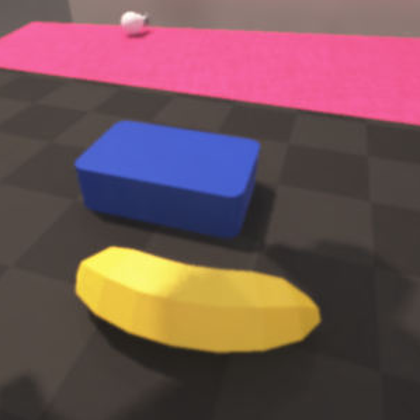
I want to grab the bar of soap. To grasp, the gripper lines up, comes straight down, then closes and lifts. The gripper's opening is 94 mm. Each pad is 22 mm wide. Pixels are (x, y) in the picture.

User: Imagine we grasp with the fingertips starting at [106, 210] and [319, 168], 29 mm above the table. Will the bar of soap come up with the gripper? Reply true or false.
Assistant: false
